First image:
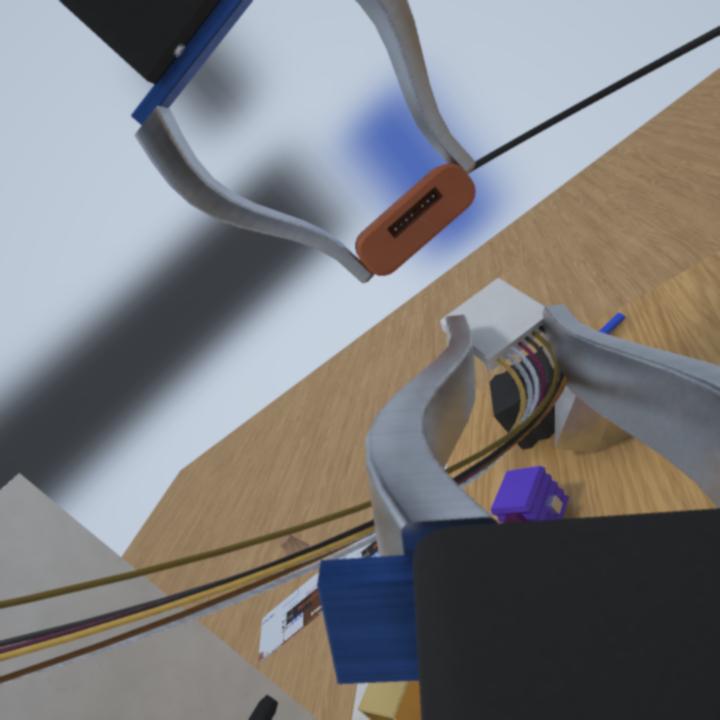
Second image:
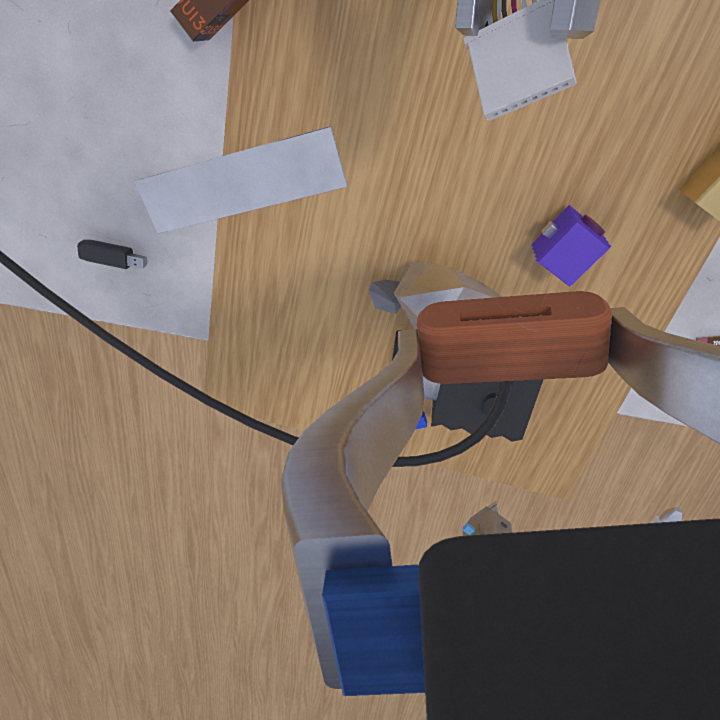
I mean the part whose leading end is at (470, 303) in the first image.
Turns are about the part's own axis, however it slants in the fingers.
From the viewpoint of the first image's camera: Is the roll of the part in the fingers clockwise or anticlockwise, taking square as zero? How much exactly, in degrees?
anticlockwise, 11°
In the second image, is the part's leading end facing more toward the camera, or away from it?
toward
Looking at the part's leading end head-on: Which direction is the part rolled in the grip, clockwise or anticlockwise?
clockwise
